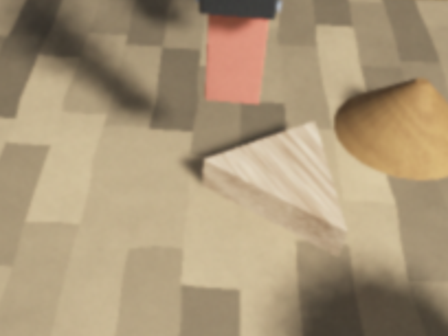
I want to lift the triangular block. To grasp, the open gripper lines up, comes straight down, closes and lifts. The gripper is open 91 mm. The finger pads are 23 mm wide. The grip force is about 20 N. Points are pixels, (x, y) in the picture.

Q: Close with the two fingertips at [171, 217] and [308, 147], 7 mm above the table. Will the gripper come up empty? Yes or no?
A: Yes
